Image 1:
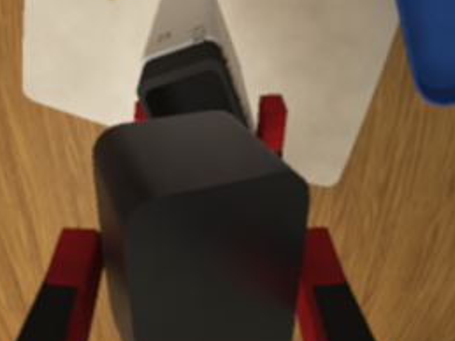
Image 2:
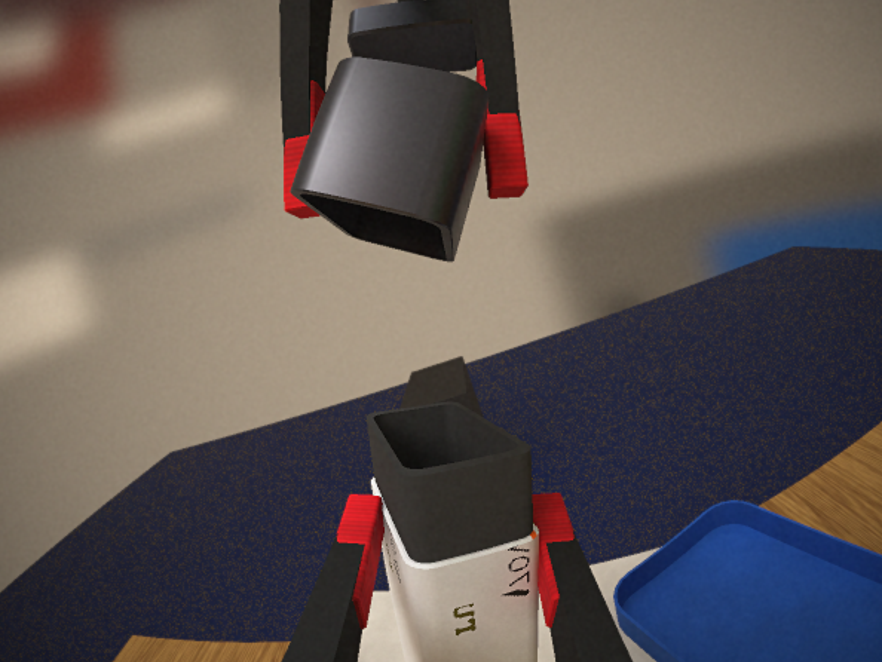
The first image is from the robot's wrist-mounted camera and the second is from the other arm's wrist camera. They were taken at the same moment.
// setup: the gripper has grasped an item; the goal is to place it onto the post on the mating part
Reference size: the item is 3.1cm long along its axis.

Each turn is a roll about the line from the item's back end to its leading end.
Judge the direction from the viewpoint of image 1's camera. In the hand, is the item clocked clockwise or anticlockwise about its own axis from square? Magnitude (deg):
Anticlockwise, 1°
